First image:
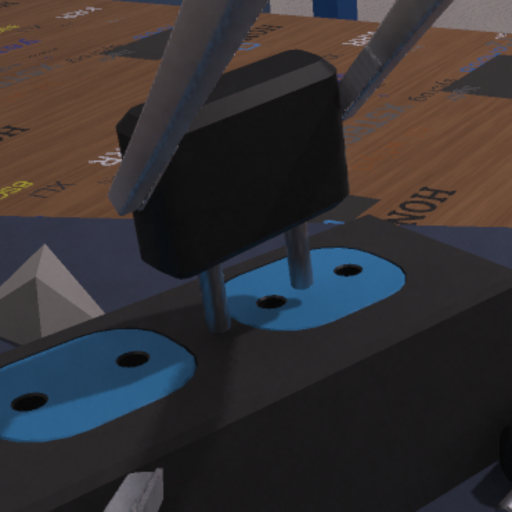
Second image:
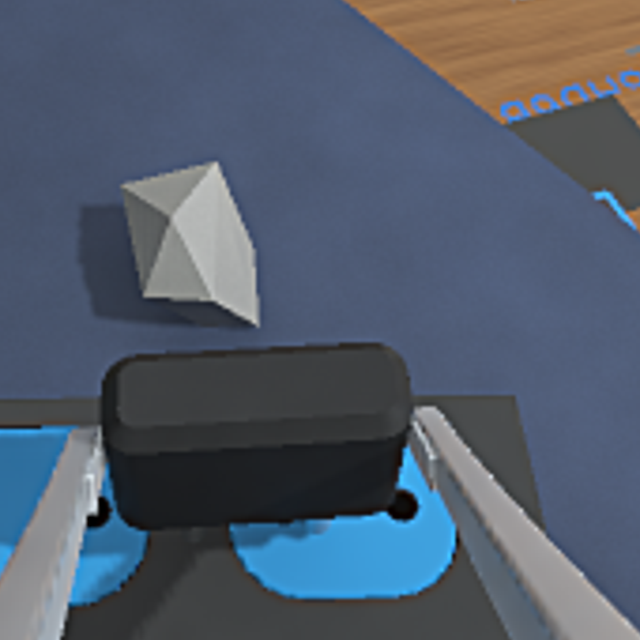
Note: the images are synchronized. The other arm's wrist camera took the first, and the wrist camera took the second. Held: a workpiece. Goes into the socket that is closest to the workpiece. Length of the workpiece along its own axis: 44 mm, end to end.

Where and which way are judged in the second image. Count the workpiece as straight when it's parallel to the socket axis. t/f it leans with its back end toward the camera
true
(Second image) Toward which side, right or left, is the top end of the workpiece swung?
left
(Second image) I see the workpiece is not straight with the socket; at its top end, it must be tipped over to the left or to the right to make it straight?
It must be tipped to the right.
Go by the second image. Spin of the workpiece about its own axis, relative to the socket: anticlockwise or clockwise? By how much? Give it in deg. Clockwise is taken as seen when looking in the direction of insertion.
0.0 deg
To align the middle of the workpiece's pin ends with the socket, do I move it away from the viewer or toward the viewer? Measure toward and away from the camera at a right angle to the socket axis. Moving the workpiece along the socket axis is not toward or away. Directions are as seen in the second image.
away
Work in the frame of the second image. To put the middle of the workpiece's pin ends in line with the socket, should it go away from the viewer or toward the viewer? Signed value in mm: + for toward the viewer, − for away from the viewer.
-9
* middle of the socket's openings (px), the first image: (310,285)
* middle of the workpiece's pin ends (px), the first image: (262,306)
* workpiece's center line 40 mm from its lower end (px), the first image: (232,105)
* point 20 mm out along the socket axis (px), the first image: (304,189)
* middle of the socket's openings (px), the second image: (342,505)
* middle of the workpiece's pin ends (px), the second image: (254,526)
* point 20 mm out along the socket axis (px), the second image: (363,443)
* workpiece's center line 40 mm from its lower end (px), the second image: (257,402)
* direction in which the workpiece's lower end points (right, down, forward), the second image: [-0.03, 0.67, 0.74]
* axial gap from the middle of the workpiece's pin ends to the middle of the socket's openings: 2 mm
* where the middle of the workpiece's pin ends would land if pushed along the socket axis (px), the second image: (253,532)
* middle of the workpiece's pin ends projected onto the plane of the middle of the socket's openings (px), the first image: (263,317)
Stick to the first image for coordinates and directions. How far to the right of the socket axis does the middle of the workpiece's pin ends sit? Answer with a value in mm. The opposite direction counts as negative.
-9
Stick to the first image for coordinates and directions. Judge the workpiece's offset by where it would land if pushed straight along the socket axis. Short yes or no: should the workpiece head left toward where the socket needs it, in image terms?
No
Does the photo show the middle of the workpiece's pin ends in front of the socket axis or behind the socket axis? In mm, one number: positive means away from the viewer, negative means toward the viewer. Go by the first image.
-12
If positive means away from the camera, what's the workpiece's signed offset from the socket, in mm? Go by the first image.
-12 mm
